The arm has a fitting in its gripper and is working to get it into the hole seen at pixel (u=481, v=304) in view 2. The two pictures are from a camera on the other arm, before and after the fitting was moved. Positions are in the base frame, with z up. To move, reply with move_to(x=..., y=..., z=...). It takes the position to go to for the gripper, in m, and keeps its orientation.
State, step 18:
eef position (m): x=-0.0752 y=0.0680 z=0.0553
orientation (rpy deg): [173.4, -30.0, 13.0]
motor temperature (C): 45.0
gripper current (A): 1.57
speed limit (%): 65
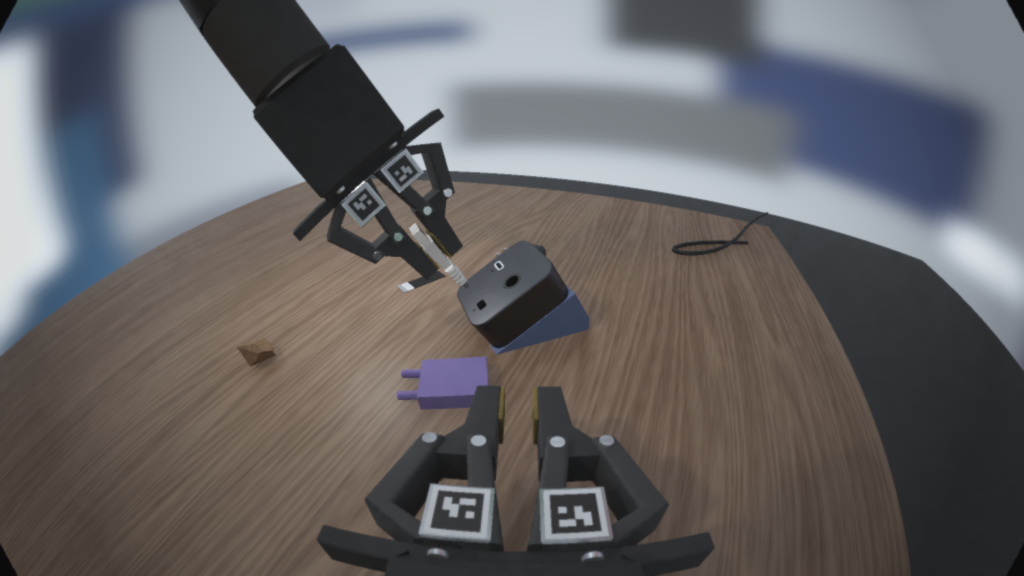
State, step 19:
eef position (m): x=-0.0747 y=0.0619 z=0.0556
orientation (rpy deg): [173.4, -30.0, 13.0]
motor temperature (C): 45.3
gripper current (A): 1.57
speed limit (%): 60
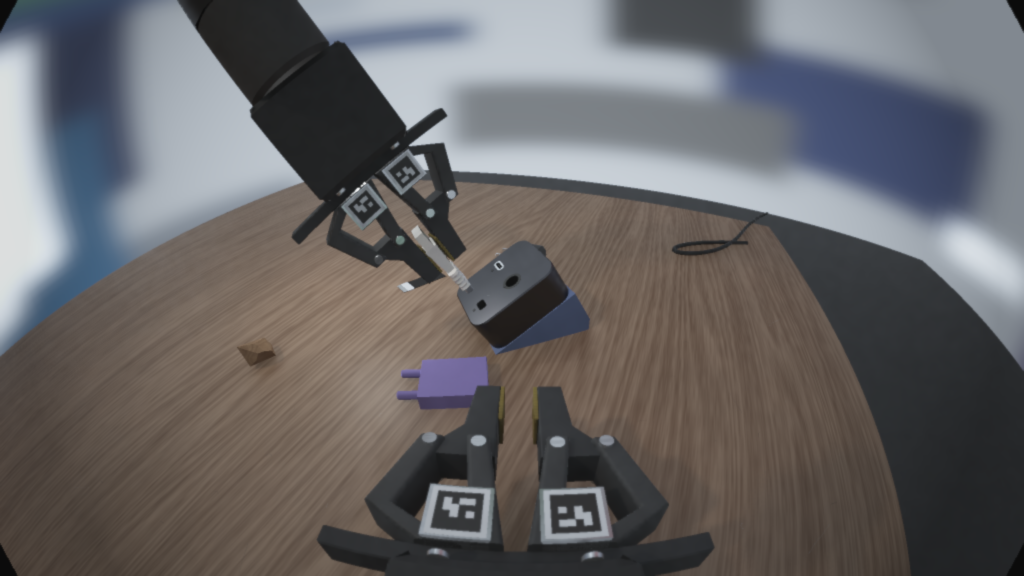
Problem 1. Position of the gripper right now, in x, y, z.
x=-0.0747 y=0.0619 z=0.0556

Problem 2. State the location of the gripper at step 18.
x=-0.0752 y=0.0680 z=0.0553
